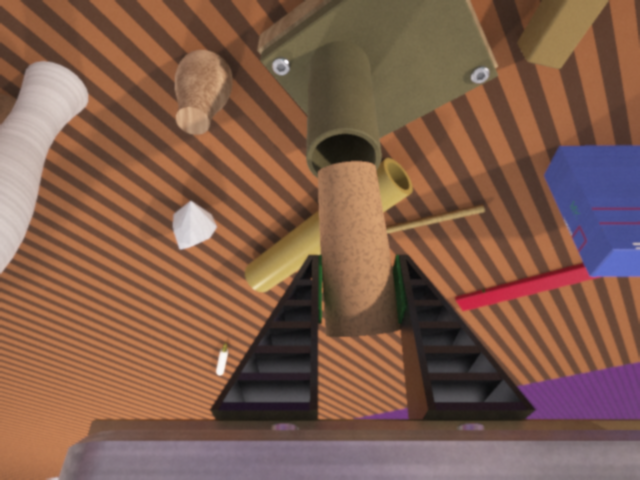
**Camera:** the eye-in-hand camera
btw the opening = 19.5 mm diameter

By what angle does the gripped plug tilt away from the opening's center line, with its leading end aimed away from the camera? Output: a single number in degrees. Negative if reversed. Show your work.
If it were straight, the gripped plug would be seen about 43° from end-on
It's seen about 74° from end-on
Its tail end leans 74 - 43 = 31° further from the camera, so its leading end points nearer to the camera
Answer: -31
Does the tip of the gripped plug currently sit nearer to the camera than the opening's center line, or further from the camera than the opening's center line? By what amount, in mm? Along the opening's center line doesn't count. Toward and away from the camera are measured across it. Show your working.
Leading end at x=346, y=170, opening at x=343, y=159
Gap along the axis ≈ 7.4 mm
Pushed straight in, it lands at x=345, y=153
Its miss has a component of 6.1 px nearer to the camera
Scale that way ≈ 2.57 px/mm
Offset = 6.1 / 2.57 = 2.4 mm
Answer: Nearer, 2.4 mm
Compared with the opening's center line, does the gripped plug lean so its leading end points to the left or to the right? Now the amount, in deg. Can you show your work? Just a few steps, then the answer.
Leading end at x=346, y=170
30 mm back along its center line: x=357, y=275
If it were straight, that would be at x=351, y=255
The difference has a component of 5.4 px to the right
At about 3.84 px/mm, that's 5.4 / 3.84 = 1.4 mm
Its tail end leans asin(1.4 / 30) = 3° that way, so its leading end points to the left
Answer: Left, 3°
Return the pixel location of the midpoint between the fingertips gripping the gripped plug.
x=357, y=262
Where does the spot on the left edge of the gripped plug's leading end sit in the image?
x=317, y=173
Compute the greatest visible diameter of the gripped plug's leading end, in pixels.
58 px
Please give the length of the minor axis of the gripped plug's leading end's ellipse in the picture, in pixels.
16 px
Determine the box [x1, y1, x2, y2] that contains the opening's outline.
[311, 133, 375, 183]
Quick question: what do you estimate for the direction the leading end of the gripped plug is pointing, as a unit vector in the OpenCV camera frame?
[-0.09, -0.99, 0.13]
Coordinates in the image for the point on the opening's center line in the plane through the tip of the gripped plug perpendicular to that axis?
x=344, y=176
